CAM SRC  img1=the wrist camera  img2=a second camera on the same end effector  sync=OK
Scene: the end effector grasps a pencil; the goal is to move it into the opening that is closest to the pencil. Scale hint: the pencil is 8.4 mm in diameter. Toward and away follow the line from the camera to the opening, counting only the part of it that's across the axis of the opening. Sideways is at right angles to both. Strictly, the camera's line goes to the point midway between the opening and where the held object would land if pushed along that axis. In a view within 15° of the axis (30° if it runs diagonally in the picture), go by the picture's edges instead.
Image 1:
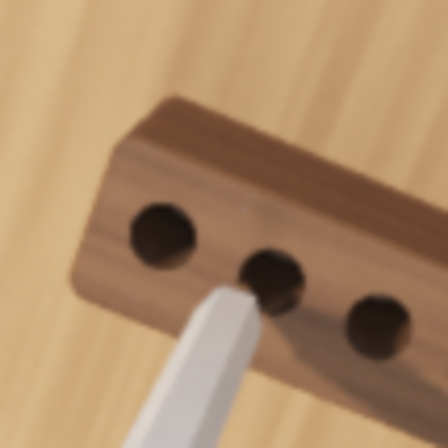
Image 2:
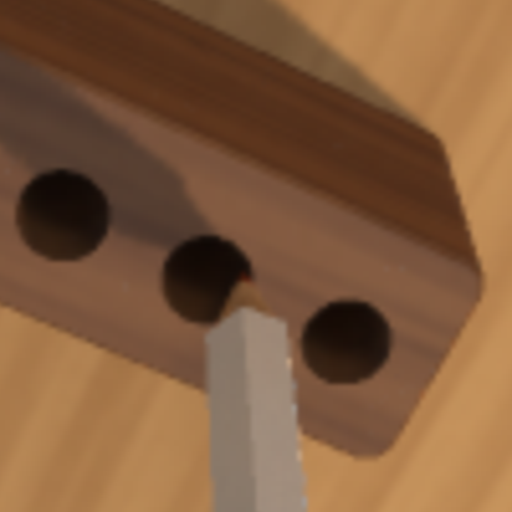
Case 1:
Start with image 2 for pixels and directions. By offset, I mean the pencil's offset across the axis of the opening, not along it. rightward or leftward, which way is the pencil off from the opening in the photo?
rightward
